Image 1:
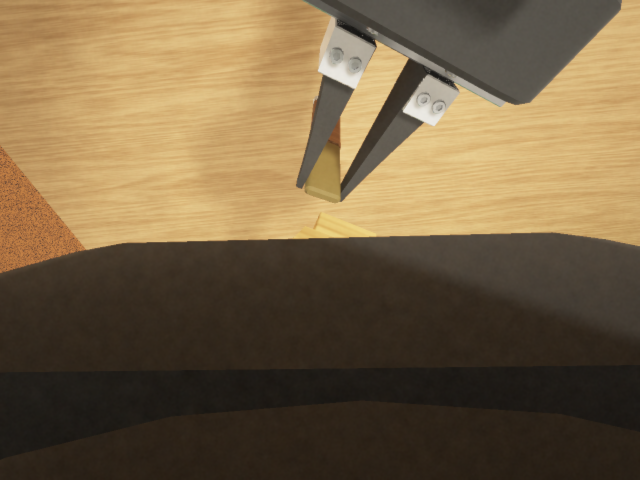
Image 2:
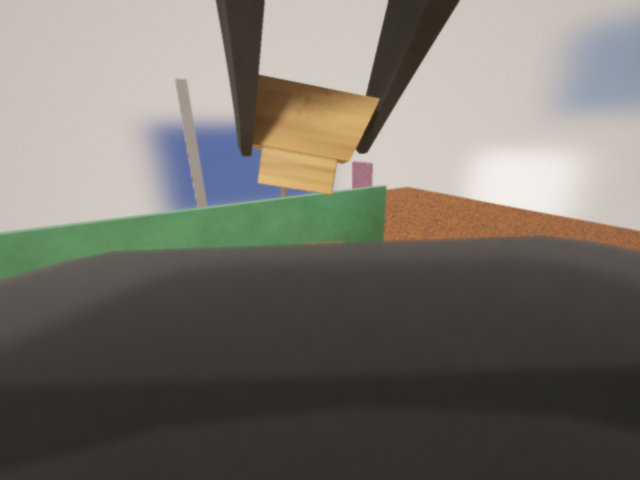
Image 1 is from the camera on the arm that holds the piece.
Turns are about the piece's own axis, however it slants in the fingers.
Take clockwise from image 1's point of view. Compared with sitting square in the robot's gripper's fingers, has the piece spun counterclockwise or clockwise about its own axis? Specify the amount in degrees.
20° clockwise

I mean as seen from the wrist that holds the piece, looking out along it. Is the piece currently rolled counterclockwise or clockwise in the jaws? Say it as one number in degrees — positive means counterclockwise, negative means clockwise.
-20
